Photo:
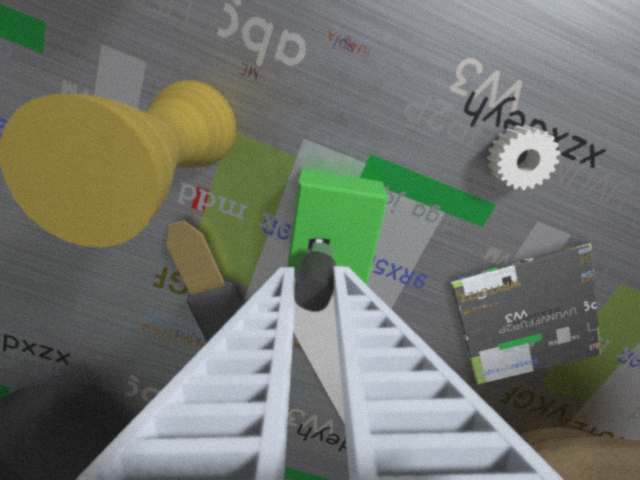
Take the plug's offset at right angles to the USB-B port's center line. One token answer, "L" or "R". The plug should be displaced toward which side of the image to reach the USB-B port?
L

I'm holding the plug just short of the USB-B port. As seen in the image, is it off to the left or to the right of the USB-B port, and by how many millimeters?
To the right, 1.0 mm

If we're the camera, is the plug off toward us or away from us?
toward us

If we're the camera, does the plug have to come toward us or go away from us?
away from us

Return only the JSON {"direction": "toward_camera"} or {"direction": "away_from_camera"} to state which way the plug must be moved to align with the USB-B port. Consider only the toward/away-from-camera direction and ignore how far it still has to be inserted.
{"direction": "away_from_camera"}

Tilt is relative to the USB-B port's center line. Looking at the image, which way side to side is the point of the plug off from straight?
Right

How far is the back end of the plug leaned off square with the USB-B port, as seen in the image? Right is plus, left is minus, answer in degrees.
-3°

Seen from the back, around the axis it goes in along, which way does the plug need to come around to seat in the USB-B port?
Counterclockwise

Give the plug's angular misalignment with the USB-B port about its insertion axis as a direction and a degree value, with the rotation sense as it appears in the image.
clockwise 12 deg
